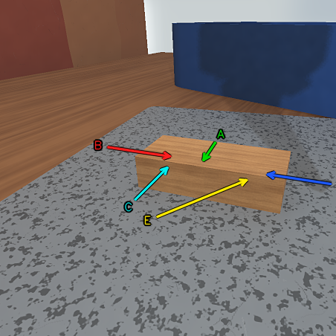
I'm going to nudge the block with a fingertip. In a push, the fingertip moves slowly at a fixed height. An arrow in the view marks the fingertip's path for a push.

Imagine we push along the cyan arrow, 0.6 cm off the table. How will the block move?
It slides, and turns clockwise by about 25° (seen from above).
